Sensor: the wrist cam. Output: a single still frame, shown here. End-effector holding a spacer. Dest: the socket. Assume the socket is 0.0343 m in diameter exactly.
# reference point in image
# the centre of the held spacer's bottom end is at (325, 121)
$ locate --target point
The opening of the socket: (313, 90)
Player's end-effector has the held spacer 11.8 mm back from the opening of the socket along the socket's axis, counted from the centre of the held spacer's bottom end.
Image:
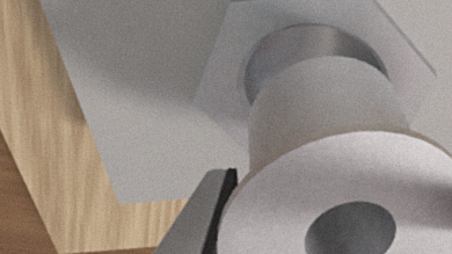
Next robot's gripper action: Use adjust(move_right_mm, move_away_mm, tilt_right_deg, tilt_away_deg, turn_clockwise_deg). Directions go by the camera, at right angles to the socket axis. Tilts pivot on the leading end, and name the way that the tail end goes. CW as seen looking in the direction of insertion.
adjust(-3.6, 0.7, -12, 2, 0)
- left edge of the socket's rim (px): (242, 81)
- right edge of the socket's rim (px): (383, 98)
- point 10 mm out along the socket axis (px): (309, 116)
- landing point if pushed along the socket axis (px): (328, 89)
